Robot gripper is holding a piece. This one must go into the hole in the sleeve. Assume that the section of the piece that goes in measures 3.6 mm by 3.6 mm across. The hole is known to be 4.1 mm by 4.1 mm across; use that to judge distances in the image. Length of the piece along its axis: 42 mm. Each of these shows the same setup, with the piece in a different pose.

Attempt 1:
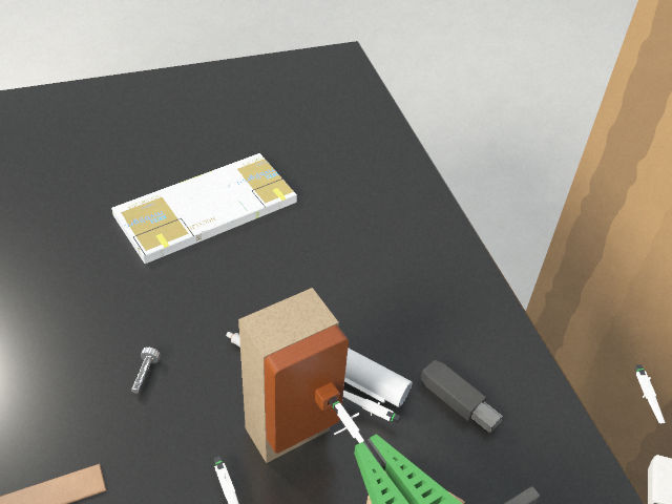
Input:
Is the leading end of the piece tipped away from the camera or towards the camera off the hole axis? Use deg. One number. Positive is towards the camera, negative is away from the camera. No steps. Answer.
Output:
1
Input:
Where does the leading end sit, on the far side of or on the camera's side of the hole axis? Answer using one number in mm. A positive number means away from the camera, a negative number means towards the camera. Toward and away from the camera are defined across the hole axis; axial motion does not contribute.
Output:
-3.2
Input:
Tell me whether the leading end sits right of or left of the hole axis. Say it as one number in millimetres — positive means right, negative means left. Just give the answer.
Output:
1.3
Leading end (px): (332, 399)
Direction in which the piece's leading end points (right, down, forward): [-0.53, -0.65, 0.55]
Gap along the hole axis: 0.7 mm

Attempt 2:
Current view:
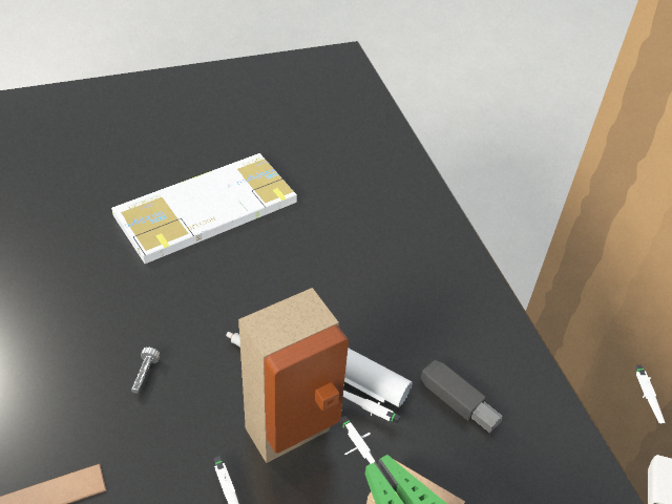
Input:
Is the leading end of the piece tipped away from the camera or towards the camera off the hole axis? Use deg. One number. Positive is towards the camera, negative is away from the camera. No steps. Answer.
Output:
0
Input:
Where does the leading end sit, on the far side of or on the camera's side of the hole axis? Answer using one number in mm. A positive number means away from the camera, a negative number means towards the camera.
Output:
0.0
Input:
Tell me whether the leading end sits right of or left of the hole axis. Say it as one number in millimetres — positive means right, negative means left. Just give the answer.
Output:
0.0
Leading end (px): (342, 418)
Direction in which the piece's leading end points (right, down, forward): [-0.52, -0.64, 0.56]
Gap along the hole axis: 11.7 mm

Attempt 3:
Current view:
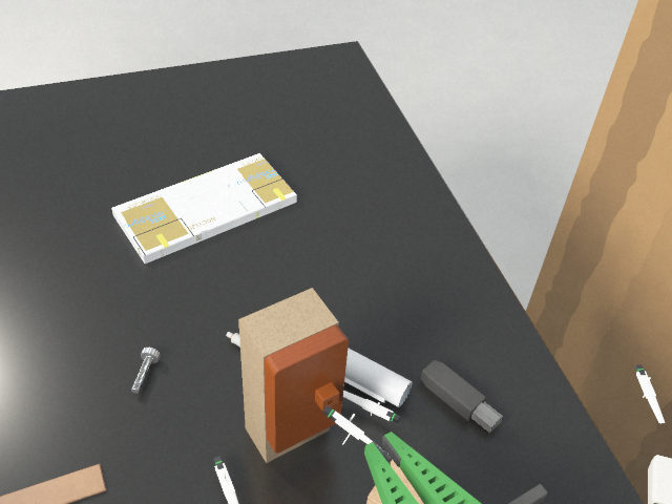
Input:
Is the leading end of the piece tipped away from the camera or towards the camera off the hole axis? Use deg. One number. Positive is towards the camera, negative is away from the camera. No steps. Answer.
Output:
27
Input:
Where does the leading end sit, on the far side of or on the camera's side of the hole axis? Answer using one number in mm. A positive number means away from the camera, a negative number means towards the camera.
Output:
-4.2
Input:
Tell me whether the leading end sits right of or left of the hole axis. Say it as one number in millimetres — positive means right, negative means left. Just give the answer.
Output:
-4.7
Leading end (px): (324, 408)
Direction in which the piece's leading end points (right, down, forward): [-0.81, -0.58, 0.09]
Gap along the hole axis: 3.2 mm

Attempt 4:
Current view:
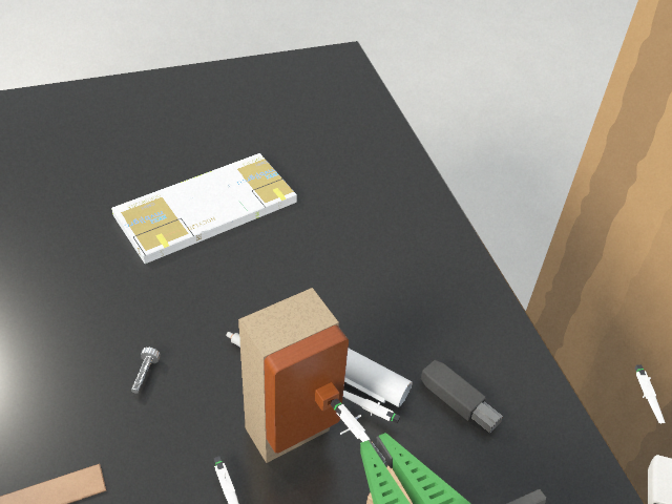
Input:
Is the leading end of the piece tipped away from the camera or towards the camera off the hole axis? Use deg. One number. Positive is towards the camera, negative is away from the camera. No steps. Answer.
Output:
4
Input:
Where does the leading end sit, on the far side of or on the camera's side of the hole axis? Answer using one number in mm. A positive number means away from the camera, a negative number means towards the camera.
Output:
-1.8
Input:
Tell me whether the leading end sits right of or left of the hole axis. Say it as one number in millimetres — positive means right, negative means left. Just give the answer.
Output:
1.4
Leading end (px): (333, 401)
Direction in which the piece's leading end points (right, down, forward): [-0.61, -0.63, 0.48]
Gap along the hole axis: 1.4 mm

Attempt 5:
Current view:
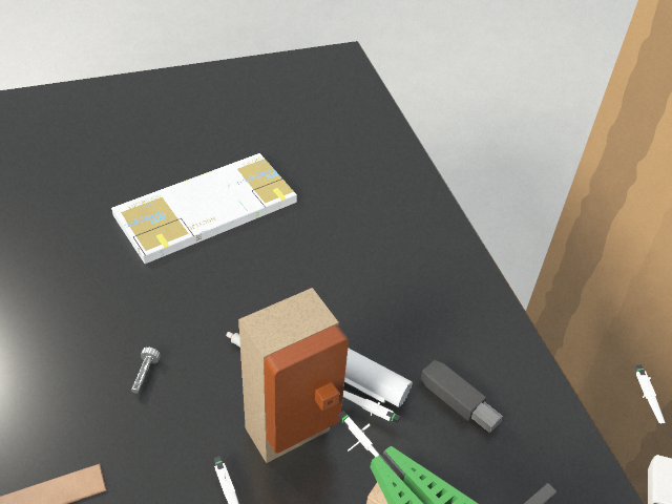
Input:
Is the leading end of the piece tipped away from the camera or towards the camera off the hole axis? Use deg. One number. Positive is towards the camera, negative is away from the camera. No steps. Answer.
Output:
6
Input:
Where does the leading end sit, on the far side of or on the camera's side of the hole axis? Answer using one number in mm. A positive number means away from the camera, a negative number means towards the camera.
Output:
-2.0
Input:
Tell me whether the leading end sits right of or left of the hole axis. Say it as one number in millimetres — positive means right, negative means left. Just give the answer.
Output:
0.8
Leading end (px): (340, 413)
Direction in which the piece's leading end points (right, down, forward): [-0.63, -0.63, 0.47]
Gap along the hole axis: 9.6 mm

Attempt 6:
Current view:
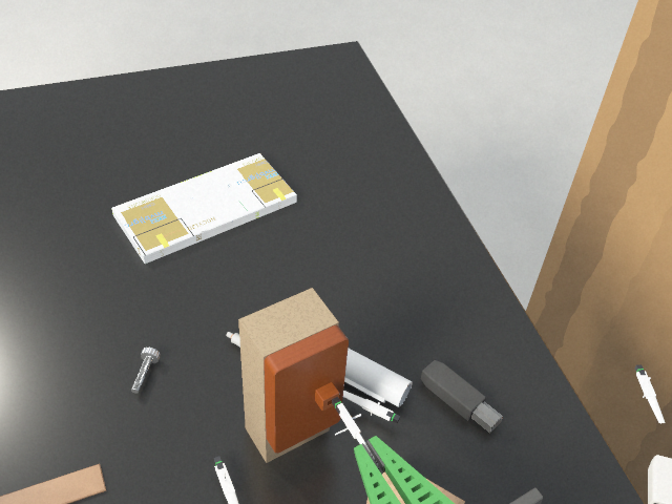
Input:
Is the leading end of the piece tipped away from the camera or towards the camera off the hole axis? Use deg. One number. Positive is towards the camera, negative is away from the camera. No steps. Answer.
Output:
-1
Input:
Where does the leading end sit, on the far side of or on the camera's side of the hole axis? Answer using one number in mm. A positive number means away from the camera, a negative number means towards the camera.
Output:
-6.0
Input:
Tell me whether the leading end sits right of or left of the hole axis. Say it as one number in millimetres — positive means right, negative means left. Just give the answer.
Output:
2.3
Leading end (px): (334, 399)
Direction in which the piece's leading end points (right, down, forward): [-0.49, -0.65, 0.57]
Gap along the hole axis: 2.9 mm
